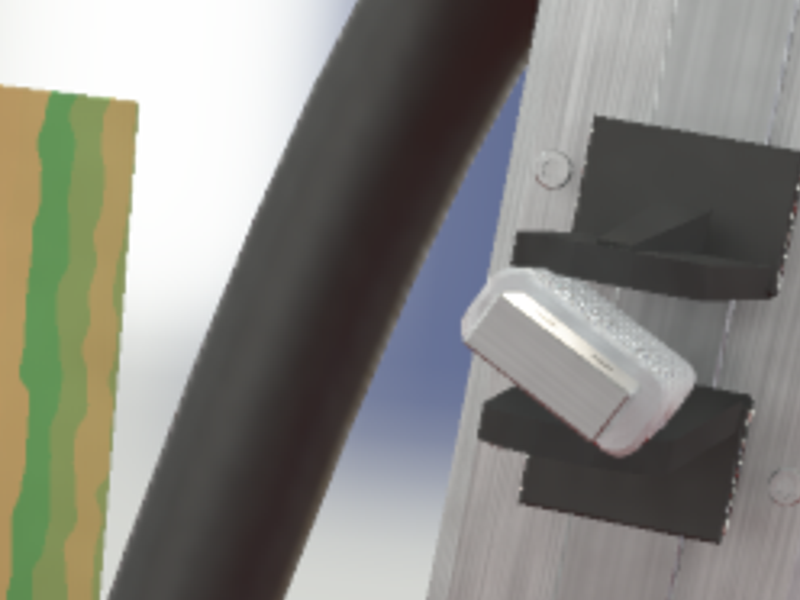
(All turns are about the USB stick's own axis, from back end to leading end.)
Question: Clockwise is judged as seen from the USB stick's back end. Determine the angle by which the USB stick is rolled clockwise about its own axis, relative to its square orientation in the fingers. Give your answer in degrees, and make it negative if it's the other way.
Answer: -26
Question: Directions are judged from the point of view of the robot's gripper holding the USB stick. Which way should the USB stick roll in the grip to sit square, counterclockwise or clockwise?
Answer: clockwise
